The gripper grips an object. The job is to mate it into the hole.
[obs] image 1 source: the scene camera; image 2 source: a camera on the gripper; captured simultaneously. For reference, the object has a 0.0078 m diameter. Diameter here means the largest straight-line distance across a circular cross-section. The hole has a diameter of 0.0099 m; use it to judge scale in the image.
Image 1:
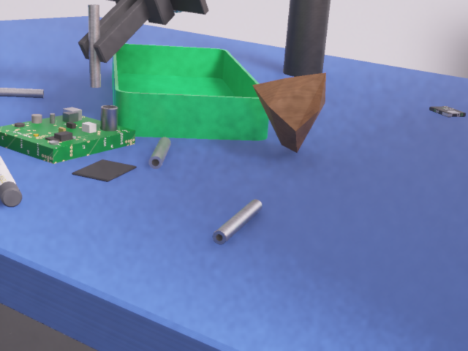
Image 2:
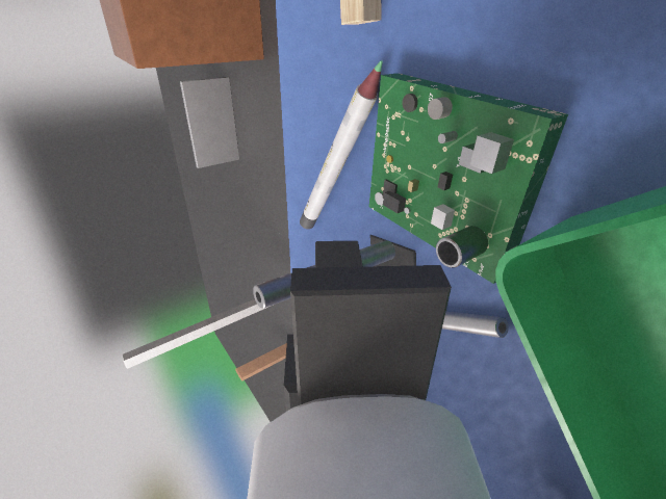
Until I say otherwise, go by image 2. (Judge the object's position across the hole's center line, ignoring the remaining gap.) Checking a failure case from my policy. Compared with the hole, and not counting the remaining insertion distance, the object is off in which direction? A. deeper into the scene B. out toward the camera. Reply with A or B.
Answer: A
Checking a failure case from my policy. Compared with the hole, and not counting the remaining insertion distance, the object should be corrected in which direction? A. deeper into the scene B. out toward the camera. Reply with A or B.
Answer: B
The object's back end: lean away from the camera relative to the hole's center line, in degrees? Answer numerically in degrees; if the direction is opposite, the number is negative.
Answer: -3
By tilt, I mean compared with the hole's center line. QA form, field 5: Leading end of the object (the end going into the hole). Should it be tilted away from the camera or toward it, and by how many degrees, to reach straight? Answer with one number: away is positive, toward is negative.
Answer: -3°
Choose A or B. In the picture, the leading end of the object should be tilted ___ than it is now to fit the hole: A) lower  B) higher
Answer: B
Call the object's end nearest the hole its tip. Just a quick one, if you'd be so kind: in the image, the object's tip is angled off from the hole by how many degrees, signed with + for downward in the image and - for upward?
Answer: +2°
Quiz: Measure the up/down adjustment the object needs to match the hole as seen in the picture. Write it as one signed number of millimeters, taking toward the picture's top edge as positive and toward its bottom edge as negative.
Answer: -10.8 mm
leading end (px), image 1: (95, 86)
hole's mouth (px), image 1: (109, 106)
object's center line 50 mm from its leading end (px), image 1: (93, 14)
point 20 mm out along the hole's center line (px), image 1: (110, 79)
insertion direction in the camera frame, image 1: [-0.08, 0.95, 0.29]
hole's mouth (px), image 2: (447, 253)
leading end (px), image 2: (388, 250)
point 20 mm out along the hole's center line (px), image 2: (411, 271)
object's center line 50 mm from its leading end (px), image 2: (276, 290)
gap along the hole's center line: 16.6 mm
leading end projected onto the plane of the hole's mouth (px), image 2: (417, 237)
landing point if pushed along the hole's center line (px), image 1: (94, 110)
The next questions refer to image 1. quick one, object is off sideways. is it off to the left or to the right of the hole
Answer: to the left
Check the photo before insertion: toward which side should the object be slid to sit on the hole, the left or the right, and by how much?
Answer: The right, 10.3 mm
